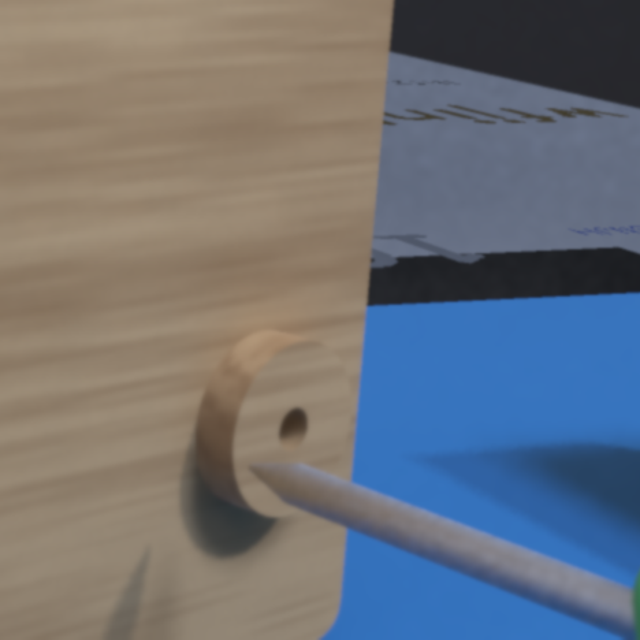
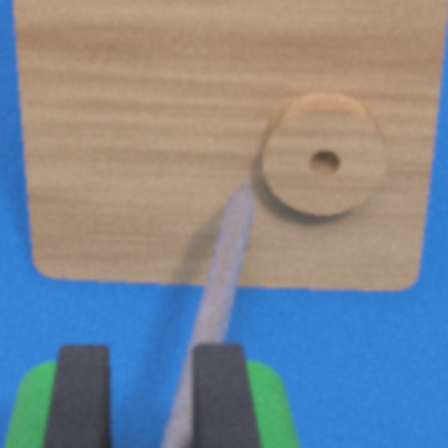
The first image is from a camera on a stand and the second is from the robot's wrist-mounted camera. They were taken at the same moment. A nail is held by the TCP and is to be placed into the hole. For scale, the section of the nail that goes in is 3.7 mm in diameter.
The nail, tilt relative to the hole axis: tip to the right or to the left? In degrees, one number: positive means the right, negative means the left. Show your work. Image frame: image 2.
Tip at (246, 181)
50 mm back along its center line: (182, 436)
If it were straight, that would be at (233, 440)
The difference has a component of 50.6 px to the left
At about 9.77 px/mm, that's 50.6 / 9.77 = 5.2 mm
Its back end leans asin(5.2 / 50) = 6° that way, so its tip points to the right
=> 6
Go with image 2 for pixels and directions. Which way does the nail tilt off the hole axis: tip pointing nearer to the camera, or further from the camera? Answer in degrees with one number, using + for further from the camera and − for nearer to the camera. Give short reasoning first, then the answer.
Tip at (246, 181)
50 mm back along its center line: (182, 436)
If it were straight, that would be at (233, 440)
The difference has a component of 2.3 px nearer to the camera
At about 6.89 px/mm, that's 2.3 / 6.89 = 0.3 mm
Its back end leans asin(0.3 / 50) = 0° that way
=> 0
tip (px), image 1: (250, 466)
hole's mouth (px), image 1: (293, 429)
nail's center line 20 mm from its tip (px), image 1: (414, 530)
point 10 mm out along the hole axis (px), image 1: (377, 455)
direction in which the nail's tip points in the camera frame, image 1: [-0.60, -0.19, 0.78]
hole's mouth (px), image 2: (324, 163)
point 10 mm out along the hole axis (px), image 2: (327, 202)
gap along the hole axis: 4.1 mm
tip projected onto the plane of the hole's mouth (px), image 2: (247, 166)
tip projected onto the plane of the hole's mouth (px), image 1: (217, 455)
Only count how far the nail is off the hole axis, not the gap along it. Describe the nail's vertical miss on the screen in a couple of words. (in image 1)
Too far down
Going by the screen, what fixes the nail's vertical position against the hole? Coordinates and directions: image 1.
Bring it higher
